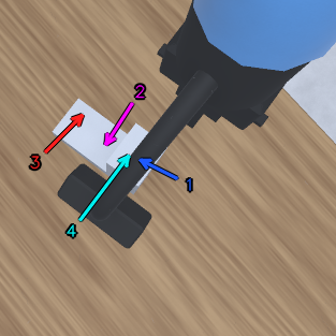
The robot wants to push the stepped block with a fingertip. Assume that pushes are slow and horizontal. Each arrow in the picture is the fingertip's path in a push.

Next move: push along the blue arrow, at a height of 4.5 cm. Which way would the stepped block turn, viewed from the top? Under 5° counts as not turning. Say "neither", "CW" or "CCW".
neither
